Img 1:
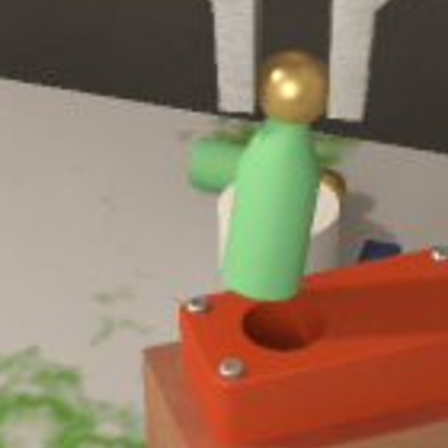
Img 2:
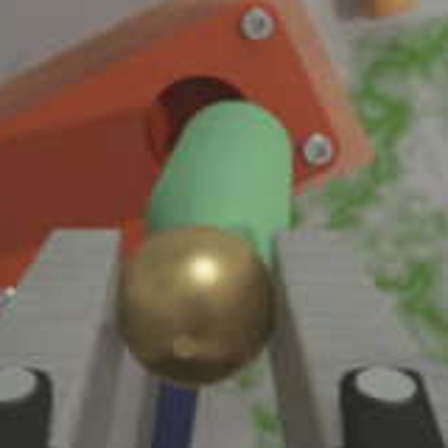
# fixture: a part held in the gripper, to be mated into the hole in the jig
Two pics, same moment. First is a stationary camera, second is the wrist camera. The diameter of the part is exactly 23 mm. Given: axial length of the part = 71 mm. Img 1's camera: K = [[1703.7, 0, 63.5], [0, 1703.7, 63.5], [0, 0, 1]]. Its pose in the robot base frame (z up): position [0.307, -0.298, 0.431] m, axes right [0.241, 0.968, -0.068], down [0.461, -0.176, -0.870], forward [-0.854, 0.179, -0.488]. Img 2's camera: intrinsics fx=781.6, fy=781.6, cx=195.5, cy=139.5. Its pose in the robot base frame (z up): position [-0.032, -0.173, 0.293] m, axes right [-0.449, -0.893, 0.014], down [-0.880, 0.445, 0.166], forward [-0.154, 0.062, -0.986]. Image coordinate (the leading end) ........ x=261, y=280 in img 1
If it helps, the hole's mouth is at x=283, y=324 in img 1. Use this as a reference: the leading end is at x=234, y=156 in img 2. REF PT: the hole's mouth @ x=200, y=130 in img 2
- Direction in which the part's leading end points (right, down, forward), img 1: [-0.10, 0.91, 0.40]
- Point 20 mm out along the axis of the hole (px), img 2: x=202, y=146
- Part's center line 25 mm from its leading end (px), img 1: x=274, y=202
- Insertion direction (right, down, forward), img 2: [-0.01, -0.17, 0.99]
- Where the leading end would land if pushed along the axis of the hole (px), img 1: x=261, y=315
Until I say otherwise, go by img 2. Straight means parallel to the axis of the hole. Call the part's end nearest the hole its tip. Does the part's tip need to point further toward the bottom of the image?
Yes
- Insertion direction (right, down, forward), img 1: [0.07, 0.87, 0.49]
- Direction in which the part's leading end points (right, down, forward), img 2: [0.13, -0.29, 0.95]
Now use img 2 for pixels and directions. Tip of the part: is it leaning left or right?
Right.
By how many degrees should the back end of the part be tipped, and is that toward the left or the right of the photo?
8°, toward the right.
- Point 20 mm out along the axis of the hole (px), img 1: x=282, y=267
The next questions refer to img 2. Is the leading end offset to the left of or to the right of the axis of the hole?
Right
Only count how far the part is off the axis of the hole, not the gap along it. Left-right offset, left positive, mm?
-6.6 mm
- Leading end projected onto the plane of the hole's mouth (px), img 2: x=231, y=145
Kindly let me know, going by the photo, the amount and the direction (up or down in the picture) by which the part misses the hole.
Down, 3.4 mm
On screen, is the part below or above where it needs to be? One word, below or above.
below
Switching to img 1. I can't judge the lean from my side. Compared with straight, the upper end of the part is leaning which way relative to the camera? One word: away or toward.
away
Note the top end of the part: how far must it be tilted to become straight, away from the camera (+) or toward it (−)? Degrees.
-7°
